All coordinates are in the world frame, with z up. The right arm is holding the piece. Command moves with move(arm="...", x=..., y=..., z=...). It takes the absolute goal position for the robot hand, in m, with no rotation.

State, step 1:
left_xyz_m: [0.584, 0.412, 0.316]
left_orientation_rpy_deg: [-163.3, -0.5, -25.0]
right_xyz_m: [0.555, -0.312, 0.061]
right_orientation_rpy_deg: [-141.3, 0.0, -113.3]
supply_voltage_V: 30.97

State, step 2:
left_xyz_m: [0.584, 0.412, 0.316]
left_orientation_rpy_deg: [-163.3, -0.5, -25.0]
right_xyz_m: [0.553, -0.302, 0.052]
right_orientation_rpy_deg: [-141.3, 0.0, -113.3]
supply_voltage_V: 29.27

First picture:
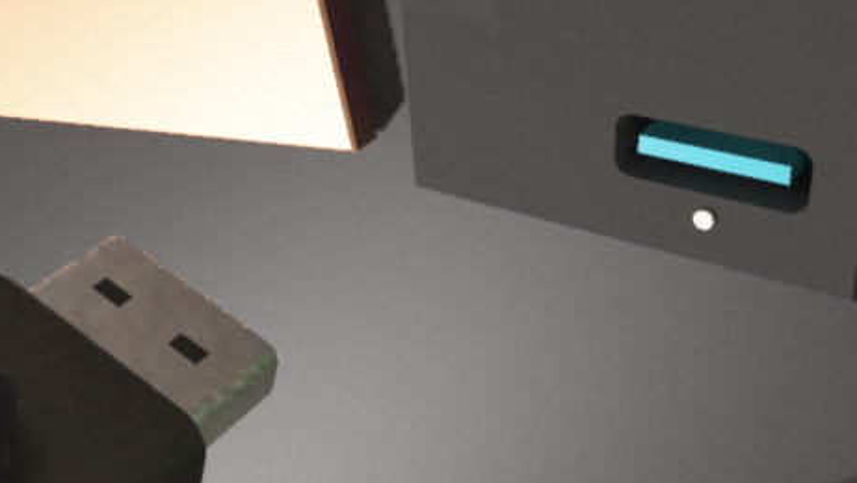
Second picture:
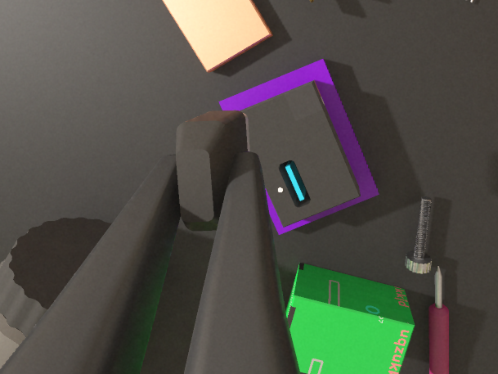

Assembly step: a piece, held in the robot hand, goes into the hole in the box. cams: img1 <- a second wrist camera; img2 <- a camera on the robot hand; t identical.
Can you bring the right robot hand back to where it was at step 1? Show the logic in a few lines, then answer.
Now at [0.553, -0.302, 0.052]
Move by [0.002, -0.010, 0.009]
x: 0.553 + 0.002 = 0.555
y: -0.302 - 0.010 = -0.312
z: 0.052 + 0.009 = 0.061
Final answer: move(arm="right", x=0.555, y=-0.312, z=0.061)

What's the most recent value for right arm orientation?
[-141.3, 0.0, -113.3]
